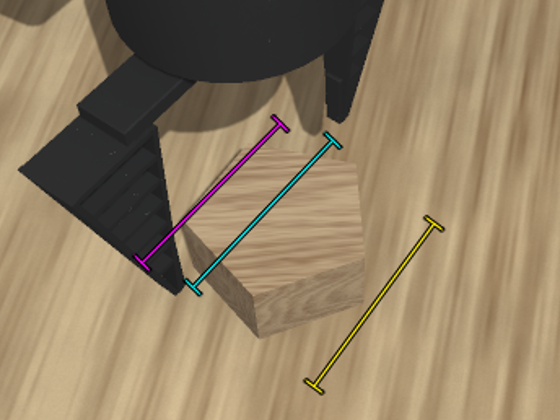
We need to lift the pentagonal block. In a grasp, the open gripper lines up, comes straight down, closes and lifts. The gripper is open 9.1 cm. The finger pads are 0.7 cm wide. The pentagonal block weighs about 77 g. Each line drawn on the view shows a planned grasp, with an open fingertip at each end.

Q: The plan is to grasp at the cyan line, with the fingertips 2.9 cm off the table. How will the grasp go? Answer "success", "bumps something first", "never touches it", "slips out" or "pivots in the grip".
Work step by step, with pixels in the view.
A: Open fingertips: (192, 287) and (332, 140)
Way in: clear.
The fingers overlap it by 0.6 cm from their tips.
Width at the pads: 6.3 cm
Once gripped, the pads press on it about 20° from head-on.
Weight: about 77 g
Center of mass: (283, 238), 0.9 cm horizontally from the middle of where it's gripped
The pads can hold that.
Answer: success
